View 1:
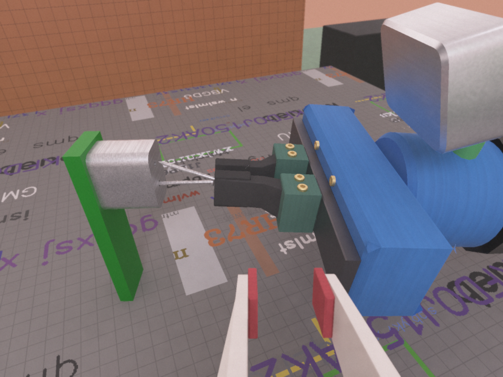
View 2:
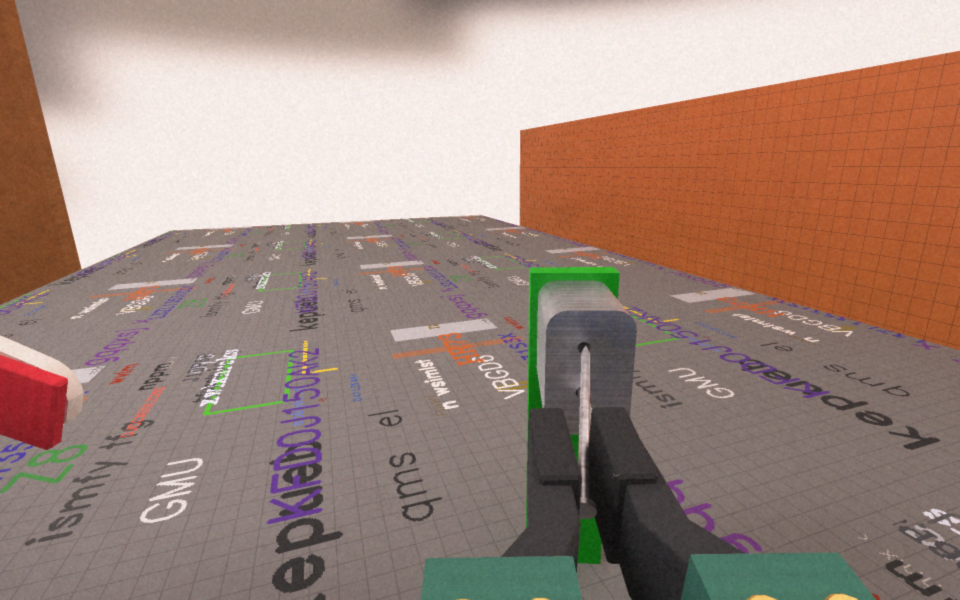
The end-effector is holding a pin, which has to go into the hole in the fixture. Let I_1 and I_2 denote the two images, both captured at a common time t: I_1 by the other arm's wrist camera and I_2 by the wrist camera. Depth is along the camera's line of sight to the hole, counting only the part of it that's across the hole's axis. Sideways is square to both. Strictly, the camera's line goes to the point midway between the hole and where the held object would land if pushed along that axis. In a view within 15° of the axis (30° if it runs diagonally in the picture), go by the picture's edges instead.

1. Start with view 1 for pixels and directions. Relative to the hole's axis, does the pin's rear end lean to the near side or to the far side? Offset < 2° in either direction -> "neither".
neither
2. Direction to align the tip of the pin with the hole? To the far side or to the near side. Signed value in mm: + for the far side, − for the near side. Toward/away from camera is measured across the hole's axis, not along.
1
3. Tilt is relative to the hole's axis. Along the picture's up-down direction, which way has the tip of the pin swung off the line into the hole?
Upward
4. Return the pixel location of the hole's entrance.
[155, 163]
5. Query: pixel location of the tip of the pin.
[158, 161]
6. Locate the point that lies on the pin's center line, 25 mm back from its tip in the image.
[205, 176]
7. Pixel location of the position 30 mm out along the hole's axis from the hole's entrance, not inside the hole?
[214, 162]
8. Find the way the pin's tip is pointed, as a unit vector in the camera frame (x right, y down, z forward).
[-0.95, -0.30, -0.04]
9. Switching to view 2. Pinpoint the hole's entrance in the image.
[584, 347]
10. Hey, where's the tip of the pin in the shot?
[585, 346]
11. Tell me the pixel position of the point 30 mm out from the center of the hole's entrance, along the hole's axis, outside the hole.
[610, 410]
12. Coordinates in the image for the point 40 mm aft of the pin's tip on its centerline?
[583, 493]
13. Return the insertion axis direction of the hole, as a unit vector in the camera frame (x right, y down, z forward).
[0.05, -0.27, 0.96]
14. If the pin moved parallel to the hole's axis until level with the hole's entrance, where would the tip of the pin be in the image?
[584, 343]
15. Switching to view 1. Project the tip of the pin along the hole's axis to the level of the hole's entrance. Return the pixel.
[154, 161]
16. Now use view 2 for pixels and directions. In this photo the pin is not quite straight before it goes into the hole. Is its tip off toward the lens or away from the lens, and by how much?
Toward the lens, 11.8°
